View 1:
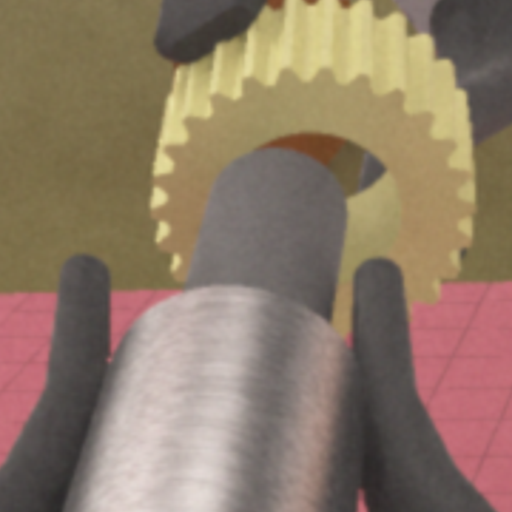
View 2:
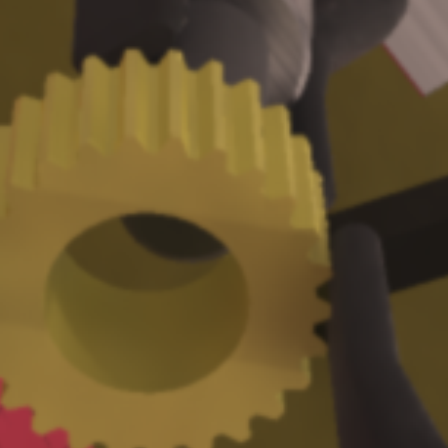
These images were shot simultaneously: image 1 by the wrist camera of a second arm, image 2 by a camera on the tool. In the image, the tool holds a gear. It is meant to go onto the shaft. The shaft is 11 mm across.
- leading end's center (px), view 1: [312, 211]
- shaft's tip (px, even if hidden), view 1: [278, 206]
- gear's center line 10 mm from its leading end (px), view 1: [315, 151]
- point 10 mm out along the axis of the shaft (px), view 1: [291, 149]
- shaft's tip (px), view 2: [187, 203]
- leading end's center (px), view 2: [147, 207]
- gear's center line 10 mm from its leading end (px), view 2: [146, 276]
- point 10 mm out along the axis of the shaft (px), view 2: [179, 267]
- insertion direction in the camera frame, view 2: [0.09, -0.34, 0.94]
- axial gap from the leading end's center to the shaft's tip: 3 mm
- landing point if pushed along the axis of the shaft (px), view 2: [149, 190]
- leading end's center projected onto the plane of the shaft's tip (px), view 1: [309, 227]
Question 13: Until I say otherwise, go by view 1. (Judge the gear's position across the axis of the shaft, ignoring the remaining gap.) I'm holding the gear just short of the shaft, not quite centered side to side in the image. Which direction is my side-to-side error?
Rightward.
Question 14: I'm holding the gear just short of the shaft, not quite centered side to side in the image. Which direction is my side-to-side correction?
Leftward.
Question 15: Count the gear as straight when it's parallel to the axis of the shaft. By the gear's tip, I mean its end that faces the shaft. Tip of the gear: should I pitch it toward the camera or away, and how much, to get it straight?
Toward, 1.7°
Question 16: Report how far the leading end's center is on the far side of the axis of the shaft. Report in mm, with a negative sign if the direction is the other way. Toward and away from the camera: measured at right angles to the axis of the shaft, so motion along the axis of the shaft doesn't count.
1
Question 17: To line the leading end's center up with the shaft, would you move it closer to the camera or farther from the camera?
closer
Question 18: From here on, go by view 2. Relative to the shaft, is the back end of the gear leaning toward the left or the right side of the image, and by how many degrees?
Toward the right side, 3.9 degrees
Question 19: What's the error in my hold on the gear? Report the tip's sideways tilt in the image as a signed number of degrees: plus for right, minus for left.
-3.9°
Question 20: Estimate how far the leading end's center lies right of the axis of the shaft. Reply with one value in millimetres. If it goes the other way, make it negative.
-3
